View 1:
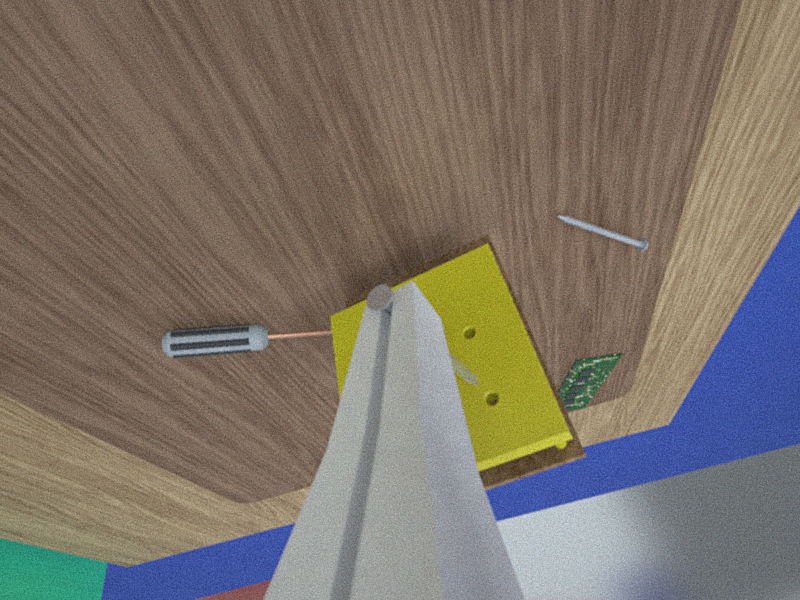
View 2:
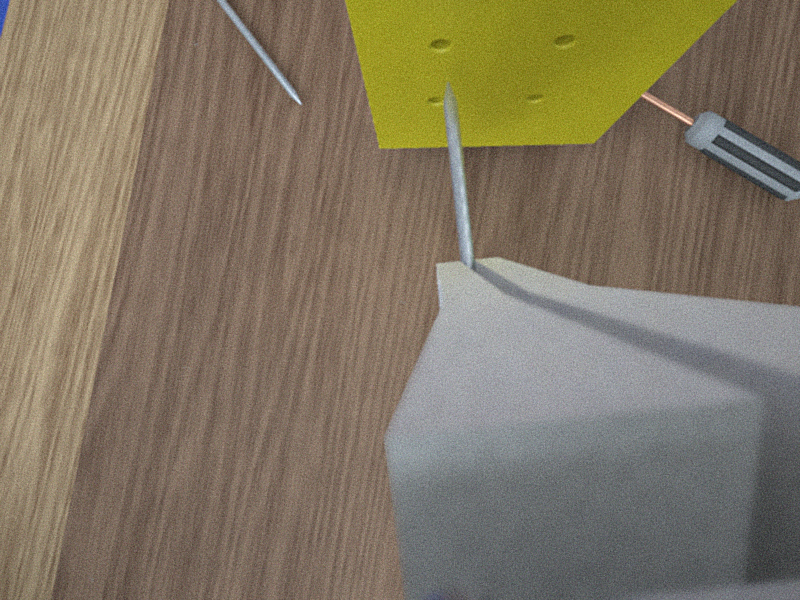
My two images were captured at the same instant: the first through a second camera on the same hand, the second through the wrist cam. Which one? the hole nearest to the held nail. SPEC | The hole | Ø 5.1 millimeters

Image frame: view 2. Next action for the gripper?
Swing the held nail's back end 5° left, pivoting on its leading end. Shift the held nail 0.18 cm left and 0.38 cm towards the camera. Then guide it straight in.

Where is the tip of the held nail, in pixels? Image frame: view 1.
(477, 384)

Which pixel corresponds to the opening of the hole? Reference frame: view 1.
(491, 398)

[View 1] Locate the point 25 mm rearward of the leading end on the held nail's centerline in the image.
(449, 359)

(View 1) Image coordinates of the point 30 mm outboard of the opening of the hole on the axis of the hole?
(466, 367)

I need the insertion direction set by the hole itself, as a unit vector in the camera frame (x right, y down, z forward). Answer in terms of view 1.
[0.43, 0.51, 0.75]

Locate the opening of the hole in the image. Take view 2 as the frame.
(440, 46)

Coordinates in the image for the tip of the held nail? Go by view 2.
(448, 82)

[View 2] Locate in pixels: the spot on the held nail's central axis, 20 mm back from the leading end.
(456, 156)

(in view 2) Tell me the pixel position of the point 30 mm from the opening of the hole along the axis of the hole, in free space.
(442, 160)

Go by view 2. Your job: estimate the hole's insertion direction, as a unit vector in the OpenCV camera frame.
[-0.01, -1.00, 0.04]

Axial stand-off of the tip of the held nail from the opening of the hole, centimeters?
0.78 cm

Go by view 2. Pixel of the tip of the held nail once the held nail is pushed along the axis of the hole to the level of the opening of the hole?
(447, 53)

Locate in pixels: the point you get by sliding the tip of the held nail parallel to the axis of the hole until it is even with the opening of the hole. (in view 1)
(483, 391)

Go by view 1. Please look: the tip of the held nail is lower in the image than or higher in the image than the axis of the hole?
Higher

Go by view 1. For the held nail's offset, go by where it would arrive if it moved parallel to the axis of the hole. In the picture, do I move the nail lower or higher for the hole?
Move it lower in the picture.
